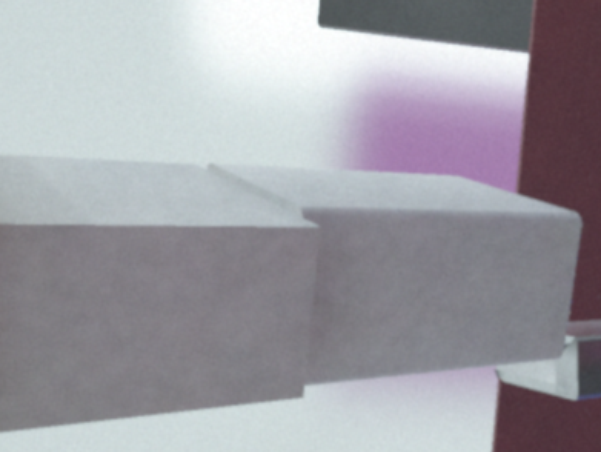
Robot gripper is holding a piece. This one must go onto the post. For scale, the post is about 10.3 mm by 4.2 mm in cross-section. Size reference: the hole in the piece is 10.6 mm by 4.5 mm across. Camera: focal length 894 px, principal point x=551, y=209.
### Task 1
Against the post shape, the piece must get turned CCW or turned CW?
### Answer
CCW

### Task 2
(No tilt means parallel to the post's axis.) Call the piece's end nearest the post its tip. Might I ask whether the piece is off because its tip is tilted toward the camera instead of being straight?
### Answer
No

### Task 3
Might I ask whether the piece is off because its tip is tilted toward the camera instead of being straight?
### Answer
No

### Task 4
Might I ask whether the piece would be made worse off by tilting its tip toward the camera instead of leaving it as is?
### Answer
No

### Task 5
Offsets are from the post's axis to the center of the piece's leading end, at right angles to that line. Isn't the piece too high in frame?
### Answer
Yes

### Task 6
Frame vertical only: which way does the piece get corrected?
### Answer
Toward the bottom
